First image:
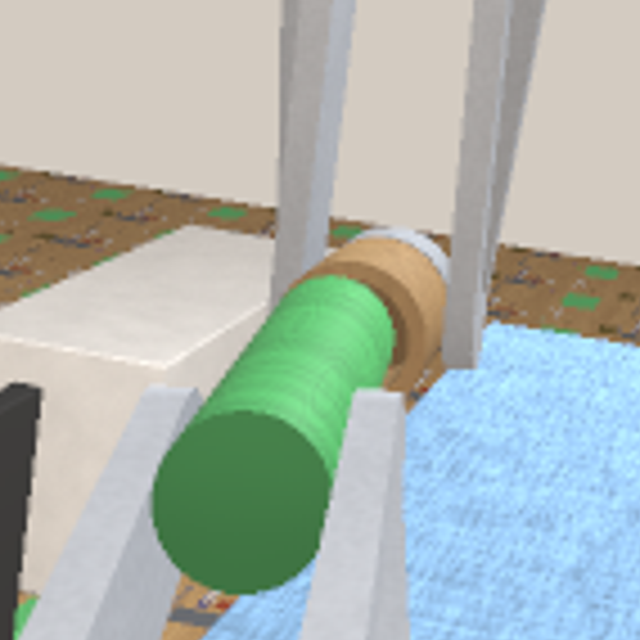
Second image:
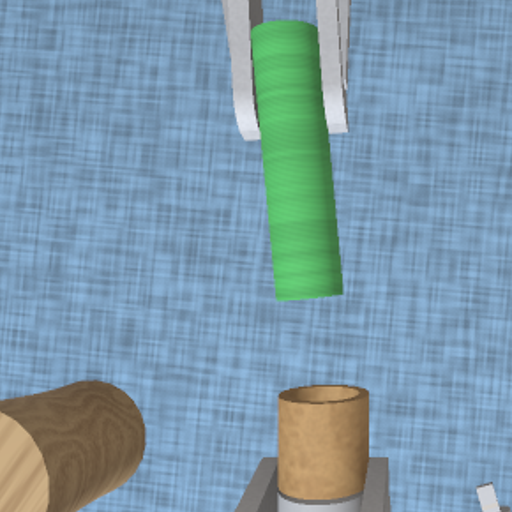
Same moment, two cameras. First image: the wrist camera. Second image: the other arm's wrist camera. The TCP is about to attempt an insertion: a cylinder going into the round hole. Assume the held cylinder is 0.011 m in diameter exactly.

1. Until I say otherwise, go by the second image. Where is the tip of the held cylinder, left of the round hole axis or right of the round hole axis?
left
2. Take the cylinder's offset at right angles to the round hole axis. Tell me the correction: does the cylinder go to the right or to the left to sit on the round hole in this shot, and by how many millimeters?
To the right, 2.2 millimeters
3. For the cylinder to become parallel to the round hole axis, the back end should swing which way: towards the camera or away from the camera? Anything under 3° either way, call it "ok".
ok
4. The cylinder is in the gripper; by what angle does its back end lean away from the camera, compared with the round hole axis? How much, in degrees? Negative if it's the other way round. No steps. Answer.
1
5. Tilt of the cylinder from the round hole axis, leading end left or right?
right
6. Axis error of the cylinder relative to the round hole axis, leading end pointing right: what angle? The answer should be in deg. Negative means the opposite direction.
5
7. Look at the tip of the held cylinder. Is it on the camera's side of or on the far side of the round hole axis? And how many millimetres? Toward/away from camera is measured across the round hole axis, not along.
camera's side, 3.5 mm
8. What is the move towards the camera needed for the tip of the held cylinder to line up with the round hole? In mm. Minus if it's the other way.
-3.5
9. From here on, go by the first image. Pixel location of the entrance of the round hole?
[347, 341]
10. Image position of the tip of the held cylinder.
[330, 339]
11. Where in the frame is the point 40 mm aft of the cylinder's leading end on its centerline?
[252, 484]
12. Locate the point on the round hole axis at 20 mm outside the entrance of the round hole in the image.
[299, 391]
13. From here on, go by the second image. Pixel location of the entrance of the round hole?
[324, 393]
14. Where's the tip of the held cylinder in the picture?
[310, 297]
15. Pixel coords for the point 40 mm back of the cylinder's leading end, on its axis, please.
[287, 54]
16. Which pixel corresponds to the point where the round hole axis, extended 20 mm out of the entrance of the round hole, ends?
[323, 276]
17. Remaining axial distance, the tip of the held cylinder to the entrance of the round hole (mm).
16.7 mm
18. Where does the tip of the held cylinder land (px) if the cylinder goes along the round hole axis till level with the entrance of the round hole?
[310, 398]
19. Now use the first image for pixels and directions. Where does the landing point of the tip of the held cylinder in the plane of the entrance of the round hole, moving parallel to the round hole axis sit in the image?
[367, 303]
